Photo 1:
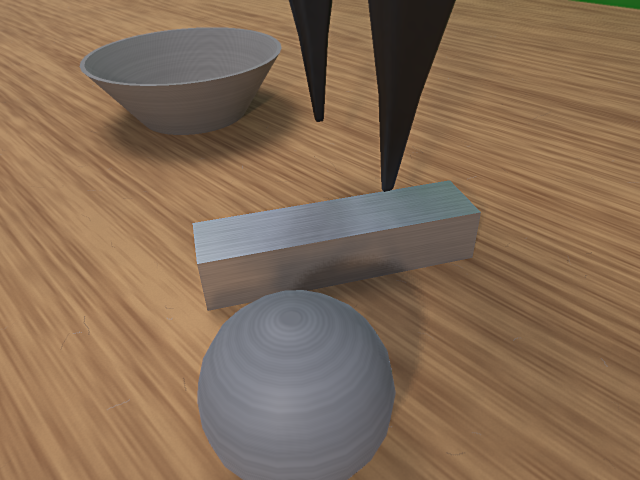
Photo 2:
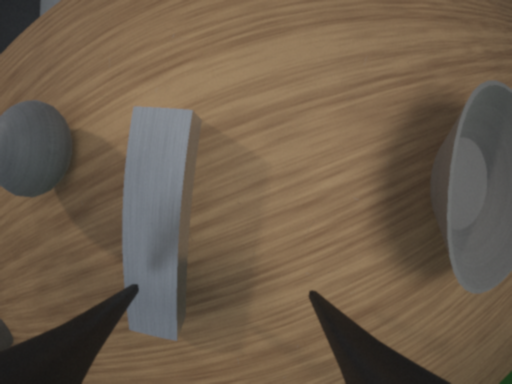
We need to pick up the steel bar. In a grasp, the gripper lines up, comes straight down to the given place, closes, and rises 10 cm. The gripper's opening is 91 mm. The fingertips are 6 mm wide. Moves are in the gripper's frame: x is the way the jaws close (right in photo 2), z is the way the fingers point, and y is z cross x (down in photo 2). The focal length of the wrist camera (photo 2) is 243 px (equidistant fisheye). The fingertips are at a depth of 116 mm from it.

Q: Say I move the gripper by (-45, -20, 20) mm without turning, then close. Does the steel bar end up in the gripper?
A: Yes.
